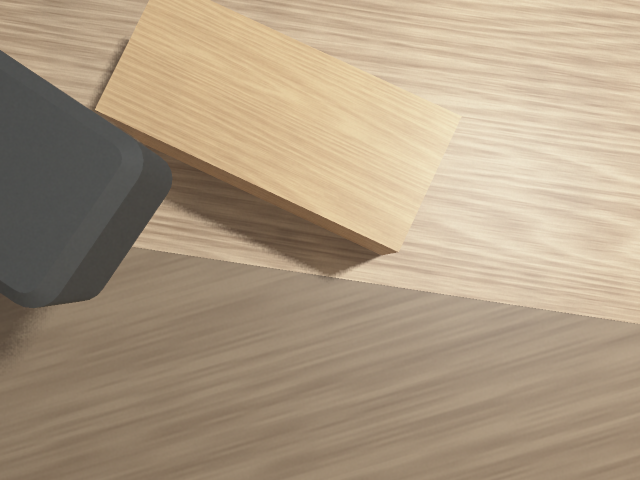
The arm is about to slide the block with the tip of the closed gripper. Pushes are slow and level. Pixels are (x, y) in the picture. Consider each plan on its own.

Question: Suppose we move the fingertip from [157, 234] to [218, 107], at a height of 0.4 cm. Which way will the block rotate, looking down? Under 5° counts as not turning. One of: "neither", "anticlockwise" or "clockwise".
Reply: clockwise

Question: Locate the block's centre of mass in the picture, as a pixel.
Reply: [283, 131]

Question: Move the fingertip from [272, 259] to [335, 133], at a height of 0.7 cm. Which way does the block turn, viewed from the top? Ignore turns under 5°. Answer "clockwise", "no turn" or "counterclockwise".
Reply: counterclockwise

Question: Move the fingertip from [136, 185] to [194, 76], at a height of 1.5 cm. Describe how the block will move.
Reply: It slides, and turns clockwise by about 30° (seen from above).

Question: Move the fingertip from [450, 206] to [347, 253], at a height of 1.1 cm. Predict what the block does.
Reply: It slides, and turns clockwise by about 25° (seen from above).
